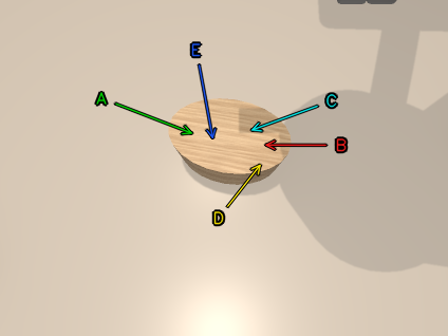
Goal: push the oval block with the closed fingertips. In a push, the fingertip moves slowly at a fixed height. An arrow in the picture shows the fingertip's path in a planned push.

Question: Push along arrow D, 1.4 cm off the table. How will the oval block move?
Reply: It slides, and turns counterclockwise by about 35° (seen from above).
